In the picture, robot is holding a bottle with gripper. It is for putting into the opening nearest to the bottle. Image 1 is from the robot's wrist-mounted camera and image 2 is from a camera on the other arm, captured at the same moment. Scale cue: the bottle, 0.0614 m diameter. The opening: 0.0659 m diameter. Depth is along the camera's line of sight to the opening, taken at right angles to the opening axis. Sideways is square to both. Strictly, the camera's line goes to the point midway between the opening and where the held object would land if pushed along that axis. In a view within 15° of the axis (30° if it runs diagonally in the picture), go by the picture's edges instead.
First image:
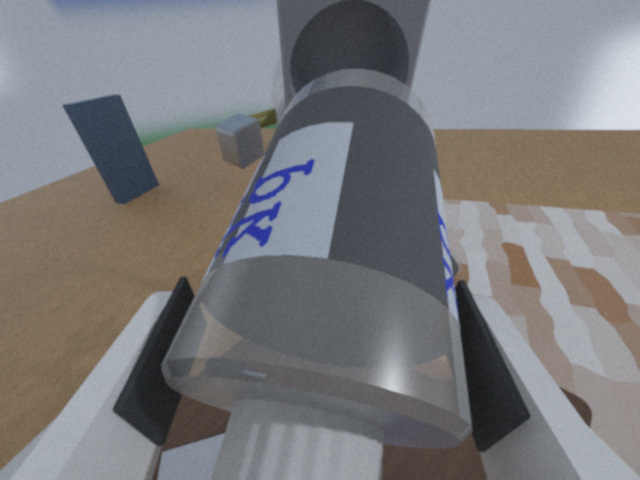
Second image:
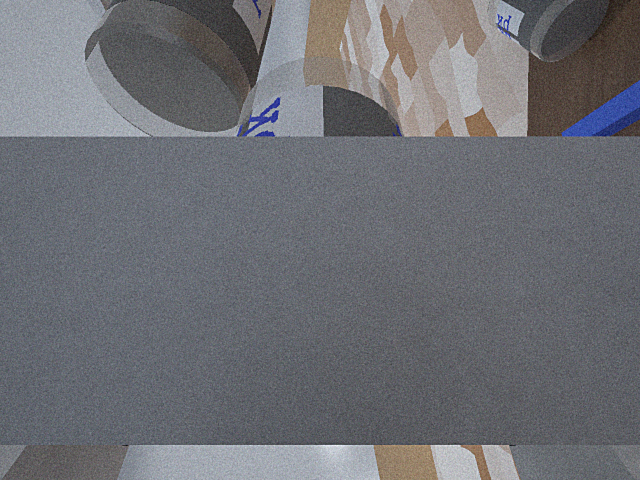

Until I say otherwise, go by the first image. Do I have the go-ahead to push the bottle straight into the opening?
Not yet. Tilt the bottle's back end 12 deg to the right, pivoting on its leading end. Move the bottle 0.5 cm to the right and 0.4 cm toward the viewer. Then push it straight in.
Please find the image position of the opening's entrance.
[348, 76]
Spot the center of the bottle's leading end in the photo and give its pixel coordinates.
[353, 147]
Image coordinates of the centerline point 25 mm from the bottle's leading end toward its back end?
[347, 188]
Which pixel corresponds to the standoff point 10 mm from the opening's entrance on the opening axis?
[350, 82]
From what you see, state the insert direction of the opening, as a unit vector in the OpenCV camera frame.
[-0.03, -0.73, 0.68]
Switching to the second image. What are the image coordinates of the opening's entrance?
[91, 239]
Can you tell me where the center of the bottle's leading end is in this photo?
[171, 104]
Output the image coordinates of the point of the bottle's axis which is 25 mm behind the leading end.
[187, 64]
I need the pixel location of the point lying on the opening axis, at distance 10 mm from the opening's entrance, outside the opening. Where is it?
[105, 213]
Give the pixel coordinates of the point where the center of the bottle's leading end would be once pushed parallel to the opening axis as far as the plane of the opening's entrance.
[103, 232]
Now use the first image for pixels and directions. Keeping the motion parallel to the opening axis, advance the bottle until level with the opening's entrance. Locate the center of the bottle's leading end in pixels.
[341, 87]
